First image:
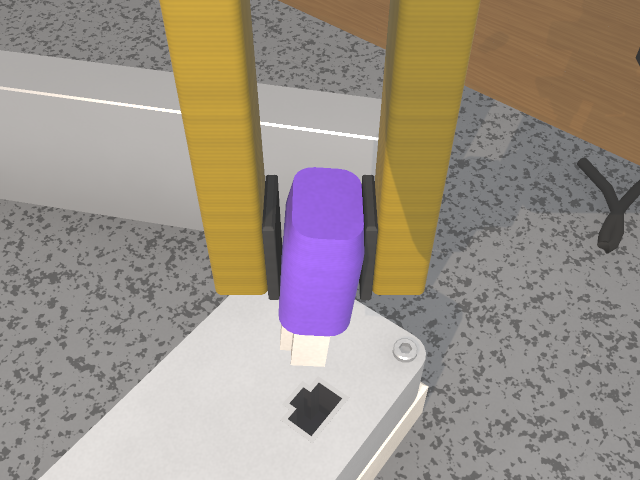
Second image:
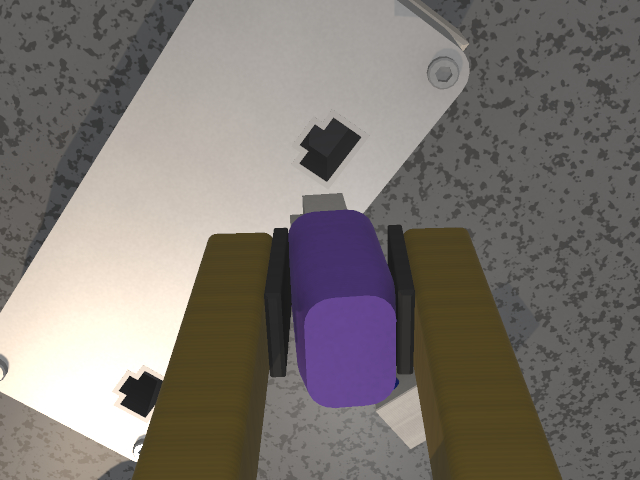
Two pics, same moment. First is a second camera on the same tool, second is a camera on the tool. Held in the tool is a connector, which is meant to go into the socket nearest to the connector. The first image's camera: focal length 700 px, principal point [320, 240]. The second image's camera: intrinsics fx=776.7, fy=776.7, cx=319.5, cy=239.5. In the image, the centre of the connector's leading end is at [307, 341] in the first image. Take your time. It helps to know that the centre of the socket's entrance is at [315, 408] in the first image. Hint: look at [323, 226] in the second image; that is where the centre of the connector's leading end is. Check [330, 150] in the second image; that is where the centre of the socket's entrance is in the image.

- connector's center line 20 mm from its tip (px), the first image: [316, 278]
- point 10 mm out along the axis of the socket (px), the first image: [315, 388]
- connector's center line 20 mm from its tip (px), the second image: [335, 280]
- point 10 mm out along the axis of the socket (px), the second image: [330, 167]
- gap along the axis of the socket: 32.8 mm
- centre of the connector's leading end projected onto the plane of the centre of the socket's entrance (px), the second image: [324, 158]
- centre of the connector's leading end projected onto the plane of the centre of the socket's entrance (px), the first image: [309, 415]
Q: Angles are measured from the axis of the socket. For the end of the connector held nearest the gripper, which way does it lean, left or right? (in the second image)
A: right
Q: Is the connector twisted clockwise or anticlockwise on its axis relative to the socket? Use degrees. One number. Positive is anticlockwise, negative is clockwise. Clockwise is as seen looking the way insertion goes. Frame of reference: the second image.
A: 37
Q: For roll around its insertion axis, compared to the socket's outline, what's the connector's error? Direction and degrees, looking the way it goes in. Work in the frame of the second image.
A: Counterclockwise 37°
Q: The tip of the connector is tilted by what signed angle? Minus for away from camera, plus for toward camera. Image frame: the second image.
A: -2°
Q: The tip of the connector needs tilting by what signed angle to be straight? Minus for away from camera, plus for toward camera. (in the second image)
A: +2°
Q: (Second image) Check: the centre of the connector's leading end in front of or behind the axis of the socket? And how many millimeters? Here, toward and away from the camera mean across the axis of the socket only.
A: behind, 1.9 mm
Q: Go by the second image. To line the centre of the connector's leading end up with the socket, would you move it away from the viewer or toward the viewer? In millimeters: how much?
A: toward, 1.9 mm
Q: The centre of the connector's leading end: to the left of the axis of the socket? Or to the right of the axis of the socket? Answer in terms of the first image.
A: left
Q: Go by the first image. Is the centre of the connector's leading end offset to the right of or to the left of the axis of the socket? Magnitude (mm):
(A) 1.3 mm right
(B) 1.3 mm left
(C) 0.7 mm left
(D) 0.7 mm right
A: B
